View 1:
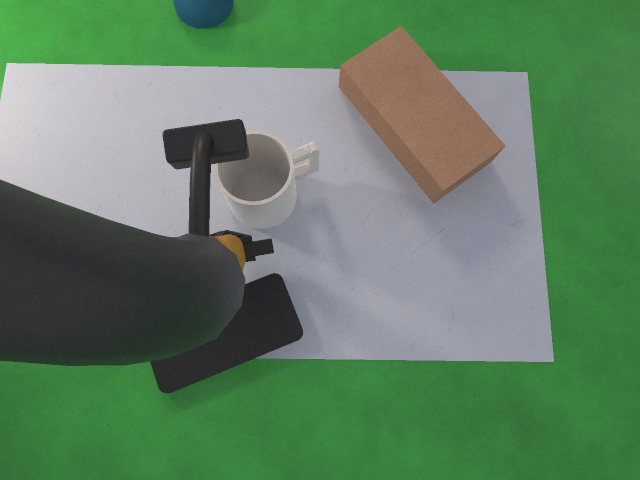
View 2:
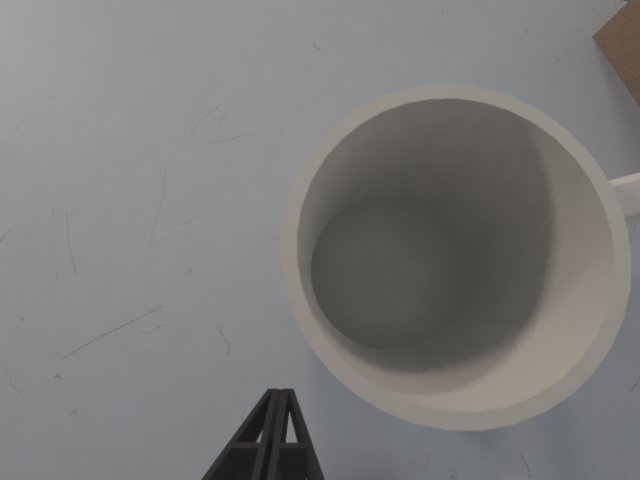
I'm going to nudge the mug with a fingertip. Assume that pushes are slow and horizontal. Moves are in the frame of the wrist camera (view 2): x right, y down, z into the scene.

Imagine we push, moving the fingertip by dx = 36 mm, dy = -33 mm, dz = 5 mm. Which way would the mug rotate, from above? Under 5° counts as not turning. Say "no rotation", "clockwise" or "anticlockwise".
no rotation

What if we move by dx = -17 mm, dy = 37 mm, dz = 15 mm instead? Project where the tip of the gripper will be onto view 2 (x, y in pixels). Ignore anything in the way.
[240, 477]

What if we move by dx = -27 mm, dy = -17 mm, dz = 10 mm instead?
[209, 341]
